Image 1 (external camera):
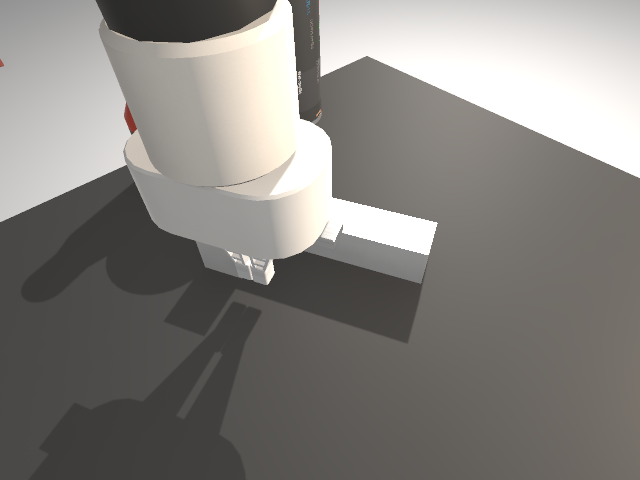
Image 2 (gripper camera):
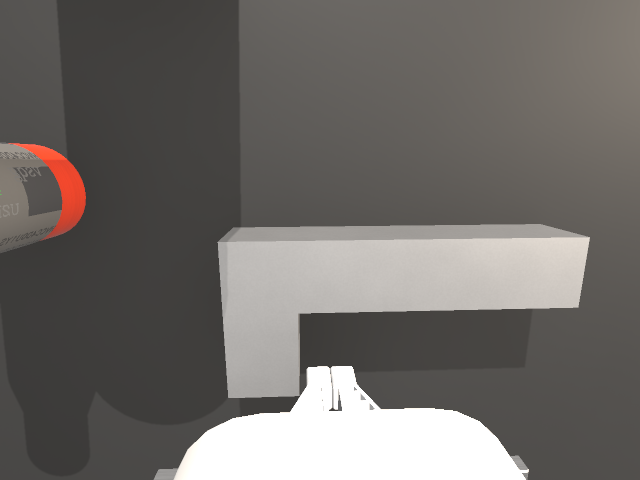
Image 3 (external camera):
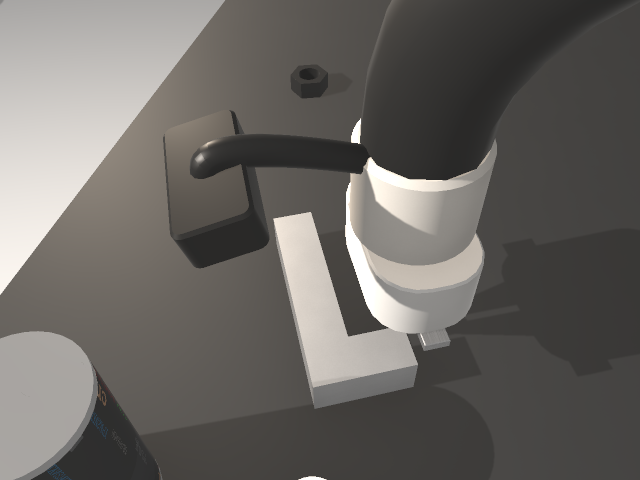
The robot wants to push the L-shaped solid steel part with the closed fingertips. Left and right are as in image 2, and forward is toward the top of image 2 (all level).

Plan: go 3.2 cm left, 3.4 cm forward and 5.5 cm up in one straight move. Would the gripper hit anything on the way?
Yes.
